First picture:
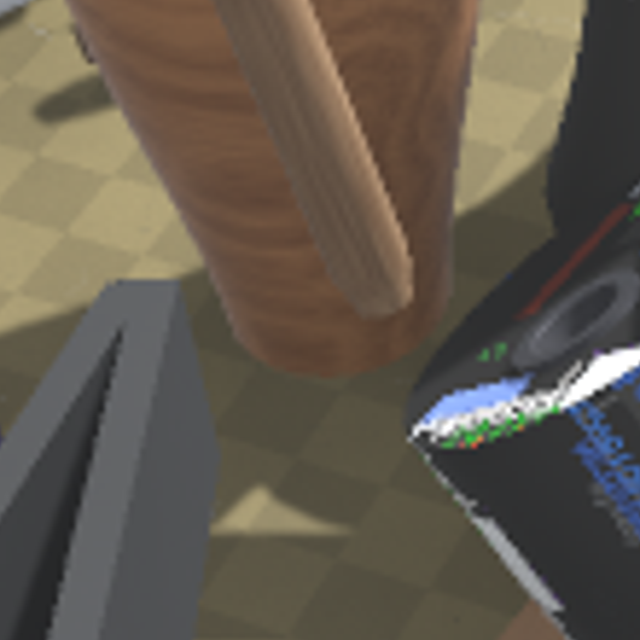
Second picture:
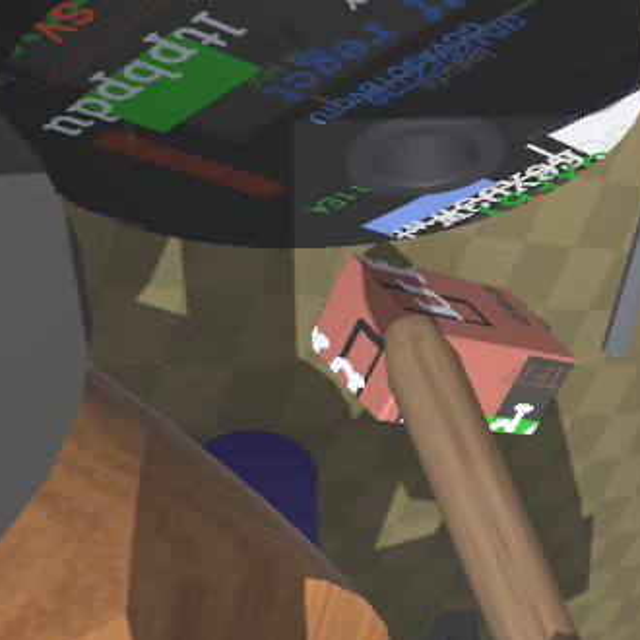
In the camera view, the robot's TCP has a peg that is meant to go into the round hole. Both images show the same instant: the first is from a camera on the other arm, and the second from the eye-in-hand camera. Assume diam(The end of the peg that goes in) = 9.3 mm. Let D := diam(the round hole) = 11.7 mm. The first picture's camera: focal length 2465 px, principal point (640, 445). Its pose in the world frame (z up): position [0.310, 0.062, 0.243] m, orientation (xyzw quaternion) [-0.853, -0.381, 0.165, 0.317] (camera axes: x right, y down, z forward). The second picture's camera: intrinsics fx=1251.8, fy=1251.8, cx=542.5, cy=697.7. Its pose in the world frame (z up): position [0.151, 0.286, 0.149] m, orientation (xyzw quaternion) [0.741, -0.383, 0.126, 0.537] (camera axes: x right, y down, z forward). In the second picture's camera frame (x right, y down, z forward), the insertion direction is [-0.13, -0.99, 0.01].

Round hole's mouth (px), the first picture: (574, 317)
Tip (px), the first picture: (385, 301)
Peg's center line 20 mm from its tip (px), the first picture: (323, 151)
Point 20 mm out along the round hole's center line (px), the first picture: (469, 177)
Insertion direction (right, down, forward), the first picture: [0.57, 0.75, 0.33]
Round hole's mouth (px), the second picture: (426, 162)
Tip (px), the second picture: (408, 332)
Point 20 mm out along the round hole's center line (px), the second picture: (450, 344)
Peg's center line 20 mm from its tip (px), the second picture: (465, 470)
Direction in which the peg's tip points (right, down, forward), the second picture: [-0.37, -0.89, 0.26]
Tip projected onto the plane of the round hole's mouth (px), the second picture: (394, 226)
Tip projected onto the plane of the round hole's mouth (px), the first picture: (453, 389)

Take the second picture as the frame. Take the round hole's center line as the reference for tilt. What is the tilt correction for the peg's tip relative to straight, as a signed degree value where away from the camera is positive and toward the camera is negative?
-16°

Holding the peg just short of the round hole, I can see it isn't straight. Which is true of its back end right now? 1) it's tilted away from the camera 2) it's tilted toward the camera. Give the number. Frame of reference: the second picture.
2

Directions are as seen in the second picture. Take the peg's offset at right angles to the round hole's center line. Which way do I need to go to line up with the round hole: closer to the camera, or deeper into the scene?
Closer to the camera.

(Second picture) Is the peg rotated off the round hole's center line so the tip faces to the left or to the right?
Left

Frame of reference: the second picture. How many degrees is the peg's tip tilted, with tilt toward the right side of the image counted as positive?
-13°

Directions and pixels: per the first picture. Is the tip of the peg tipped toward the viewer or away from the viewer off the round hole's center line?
Away
